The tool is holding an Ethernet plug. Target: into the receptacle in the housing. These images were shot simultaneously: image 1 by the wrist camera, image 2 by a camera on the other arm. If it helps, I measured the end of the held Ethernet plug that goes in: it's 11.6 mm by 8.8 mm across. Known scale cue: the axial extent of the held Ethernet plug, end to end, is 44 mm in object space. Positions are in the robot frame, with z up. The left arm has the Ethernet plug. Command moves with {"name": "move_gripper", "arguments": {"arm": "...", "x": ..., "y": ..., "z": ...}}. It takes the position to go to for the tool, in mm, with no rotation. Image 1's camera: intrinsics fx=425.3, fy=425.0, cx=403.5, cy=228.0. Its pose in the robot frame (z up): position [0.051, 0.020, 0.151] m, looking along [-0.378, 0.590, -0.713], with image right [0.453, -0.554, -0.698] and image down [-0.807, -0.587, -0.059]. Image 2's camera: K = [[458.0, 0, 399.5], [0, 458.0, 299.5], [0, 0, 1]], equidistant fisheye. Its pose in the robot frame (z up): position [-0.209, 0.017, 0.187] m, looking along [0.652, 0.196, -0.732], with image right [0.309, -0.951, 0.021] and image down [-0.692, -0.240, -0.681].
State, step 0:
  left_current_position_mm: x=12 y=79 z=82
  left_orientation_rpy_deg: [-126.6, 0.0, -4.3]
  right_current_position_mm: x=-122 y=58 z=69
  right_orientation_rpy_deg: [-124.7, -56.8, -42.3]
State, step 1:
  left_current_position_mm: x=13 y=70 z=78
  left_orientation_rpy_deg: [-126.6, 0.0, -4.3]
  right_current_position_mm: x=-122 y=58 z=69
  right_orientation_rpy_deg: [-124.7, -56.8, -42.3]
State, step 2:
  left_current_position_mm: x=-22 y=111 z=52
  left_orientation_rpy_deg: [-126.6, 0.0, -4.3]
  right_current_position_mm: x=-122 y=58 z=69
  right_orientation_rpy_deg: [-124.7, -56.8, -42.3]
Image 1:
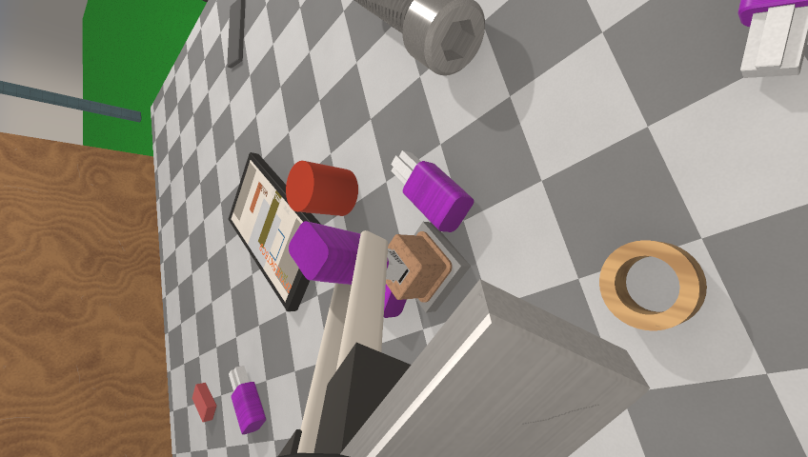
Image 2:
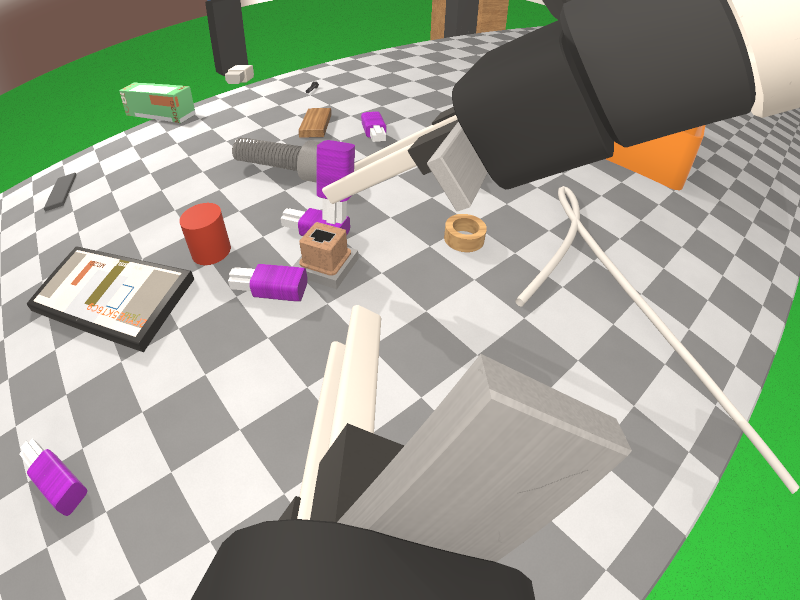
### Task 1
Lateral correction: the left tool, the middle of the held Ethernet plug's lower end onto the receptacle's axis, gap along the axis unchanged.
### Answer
{"name": "move_gripper", "arguments": {"arm": "left", "x": -28, "y": 116, "z": 52}}
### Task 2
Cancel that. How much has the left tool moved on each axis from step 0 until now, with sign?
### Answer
x=-34 y=32 z=-30
